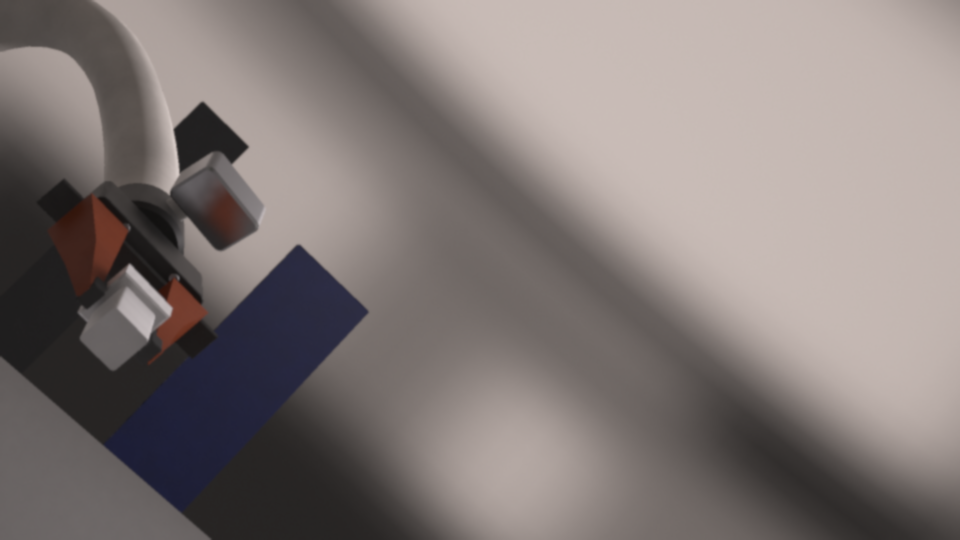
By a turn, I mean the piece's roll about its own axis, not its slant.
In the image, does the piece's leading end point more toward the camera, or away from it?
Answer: Toward
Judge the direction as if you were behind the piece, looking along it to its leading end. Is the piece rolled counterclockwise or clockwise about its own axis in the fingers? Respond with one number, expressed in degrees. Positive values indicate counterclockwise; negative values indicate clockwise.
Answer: 0
